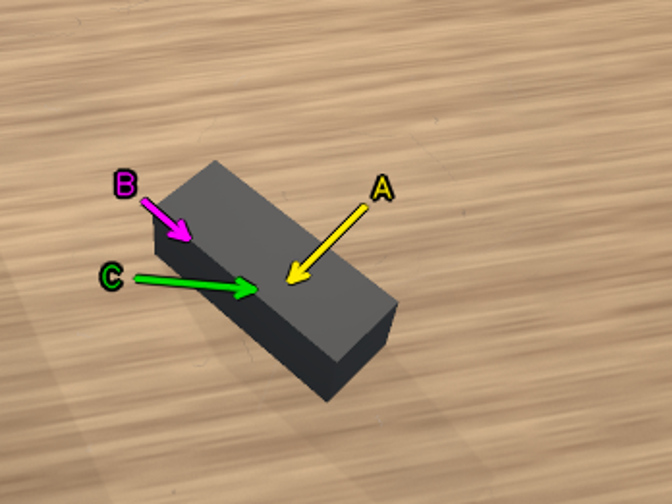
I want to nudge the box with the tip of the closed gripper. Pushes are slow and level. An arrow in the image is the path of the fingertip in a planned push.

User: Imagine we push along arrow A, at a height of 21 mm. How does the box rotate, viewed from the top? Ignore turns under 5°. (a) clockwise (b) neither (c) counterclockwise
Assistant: a
